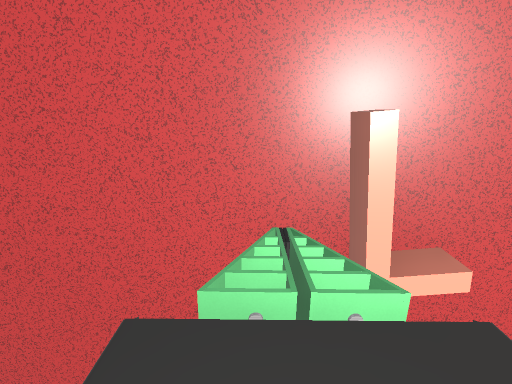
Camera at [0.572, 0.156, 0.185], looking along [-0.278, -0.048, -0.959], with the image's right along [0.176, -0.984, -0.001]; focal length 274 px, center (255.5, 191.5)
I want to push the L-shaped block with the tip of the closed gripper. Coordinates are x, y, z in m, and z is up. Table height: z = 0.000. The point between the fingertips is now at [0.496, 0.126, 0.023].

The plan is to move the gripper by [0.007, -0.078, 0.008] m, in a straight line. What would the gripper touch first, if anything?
The L-shaped block

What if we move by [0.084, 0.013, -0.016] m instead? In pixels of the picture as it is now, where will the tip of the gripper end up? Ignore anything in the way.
[287, 103]

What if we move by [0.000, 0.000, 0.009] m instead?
[283, 246]
